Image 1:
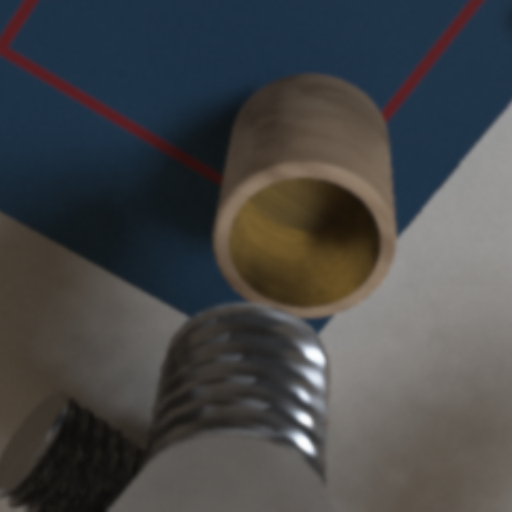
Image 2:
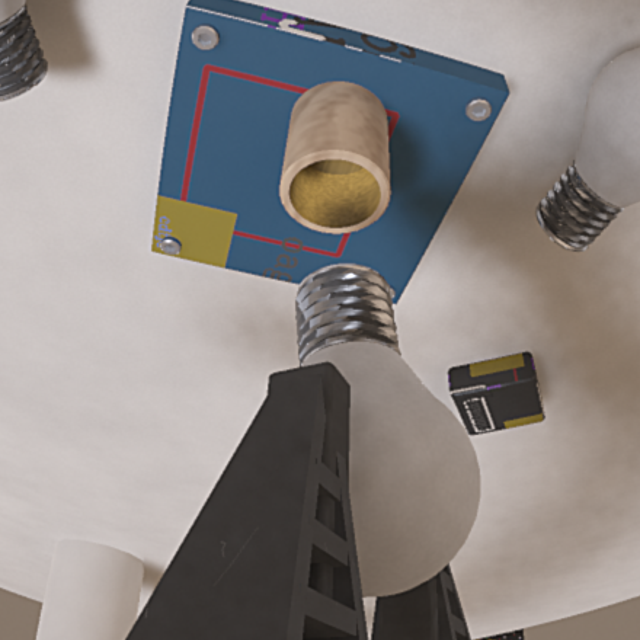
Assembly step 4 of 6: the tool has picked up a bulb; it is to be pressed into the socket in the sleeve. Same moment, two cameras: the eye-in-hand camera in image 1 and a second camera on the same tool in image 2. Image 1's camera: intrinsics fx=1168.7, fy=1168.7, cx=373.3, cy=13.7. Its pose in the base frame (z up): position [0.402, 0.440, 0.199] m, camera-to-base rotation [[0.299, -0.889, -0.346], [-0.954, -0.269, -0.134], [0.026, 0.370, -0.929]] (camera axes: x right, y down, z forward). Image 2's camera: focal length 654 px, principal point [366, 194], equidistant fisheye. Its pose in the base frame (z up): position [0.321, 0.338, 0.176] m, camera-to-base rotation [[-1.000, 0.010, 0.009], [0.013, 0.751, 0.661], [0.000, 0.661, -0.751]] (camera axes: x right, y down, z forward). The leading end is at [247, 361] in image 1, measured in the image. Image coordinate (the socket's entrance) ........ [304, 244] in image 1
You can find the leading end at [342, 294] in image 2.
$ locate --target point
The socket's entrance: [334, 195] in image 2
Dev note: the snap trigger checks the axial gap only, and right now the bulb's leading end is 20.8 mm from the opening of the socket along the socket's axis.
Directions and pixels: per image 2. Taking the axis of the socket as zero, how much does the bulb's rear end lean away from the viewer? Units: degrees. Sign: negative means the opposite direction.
-1
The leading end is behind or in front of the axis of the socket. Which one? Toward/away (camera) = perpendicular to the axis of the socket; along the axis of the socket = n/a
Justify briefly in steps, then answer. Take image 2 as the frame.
Image 2: leading end at [342, 294], socket at [334, 195]
Image 1: leading end at [247, 361], socket at [304, 244]
Let g be the gap along the axis, d the offset away from image 2's camera, and s the offset to the right in image 2
s ≈ 2.2 mm
In image 2 it looks 17.3 mm out along the axis: 0.66 g + 0.75 d - 0.01 s = 17.3
In image 1 it looks -5.1 mm across the axis (right is positive): -0.95 d - 0.31 s = -5.1
Solving: g = 21.0 mm, d = 4.7 mm
=> behind
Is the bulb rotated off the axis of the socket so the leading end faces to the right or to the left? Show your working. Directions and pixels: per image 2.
Leading end at [342, 294]
50 mm back along its center line: [376, 572]
If it were straight, that would be at [334, 575]
The difference has a component of 42.1 px to the right
At about 7.57 px/mm, that's 42.1 / 7.57 = 5.6 mm
Its rear end leans asin(5.6 / 50) = 6° that way, so its leading end points to the left
=> left
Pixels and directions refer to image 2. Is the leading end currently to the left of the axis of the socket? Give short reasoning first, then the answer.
Leading end at [342, 294], socket at [334, 195]
Gap along the axis ≈ 20.8 mm
Pushed straight in, it lands at [345, 213]
Its miss has a component of 11.0 px to the right
Scale that way ≈ 5.1 px/mm
Offset = 11.0 / 5.1 = 2.2 mm
=> no
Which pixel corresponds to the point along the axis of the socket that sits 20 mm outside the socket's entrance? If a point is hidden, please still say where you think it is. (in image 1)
[299, 353]
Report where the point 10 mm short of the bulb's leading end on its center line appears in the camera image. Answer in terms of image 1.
[238, 440]
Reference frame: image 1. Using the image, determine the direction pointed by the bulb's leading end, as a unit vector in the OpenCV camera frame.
[-0.01, -0.47, 0.88]
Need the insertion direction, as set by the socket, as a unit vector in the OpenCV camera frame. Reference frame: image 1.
[-0.03, -0.37, 0.93]
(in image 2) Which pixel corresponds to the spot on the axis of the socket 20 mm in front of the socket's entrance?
[330, 272]
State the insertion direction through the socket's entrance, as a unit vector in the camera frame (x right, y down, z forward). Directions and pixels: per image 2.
[0.00, -0.66, 0.75]
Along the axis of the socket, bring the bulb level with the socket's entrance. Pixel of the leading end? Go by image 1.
[260, 246]
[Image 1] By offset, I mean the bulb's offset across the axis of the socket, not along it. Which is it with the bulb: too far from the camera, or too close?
Too far from the camera, 0.8 mm.
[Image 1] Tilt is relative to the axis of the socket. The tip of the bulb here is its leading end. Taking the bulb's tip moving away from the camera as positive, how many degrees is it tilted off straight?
-7°
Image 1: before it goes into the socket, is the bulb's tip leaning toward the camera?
yes
